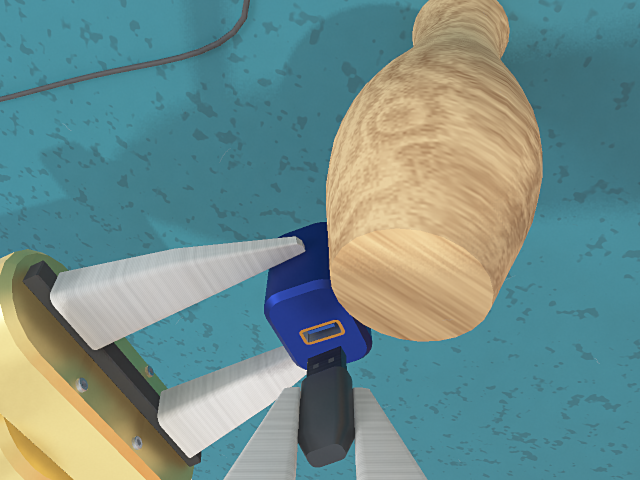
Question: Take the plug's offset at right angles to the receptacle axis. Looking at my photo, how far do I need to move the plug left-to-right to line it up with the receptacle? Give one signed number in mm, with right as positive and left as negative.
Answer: -1.5 mm
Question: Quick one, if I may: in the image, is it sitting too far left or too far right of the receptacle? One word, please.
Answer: right
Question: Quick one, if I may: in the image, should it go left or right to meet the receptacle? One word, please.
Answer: left
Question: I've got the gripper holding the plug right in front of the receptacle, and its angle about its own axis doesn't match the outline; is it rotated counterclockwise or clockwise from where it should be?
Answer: It's rotated 3° counterclockwise from where it should be.
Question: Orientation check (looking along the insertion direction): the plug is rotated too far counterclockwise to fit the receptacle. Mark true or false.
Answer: True
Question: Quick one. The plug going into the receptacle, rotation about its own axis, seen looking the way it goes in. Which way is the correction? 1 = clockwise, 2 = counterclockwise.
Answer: 1
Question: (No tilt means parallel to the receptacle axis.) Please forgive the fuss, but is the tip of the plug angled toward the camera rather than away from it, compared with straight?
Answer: No
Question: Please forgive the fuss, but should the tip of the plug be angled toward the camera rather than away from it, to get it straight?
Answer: Yes
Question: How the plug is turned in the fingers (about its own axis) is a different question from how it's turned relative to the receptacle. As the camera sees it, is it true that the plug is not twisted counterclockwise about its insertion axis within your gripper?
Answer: No
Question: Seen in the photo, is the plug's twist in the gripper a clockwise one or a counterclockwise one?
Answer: It's a counterclockwise twist.
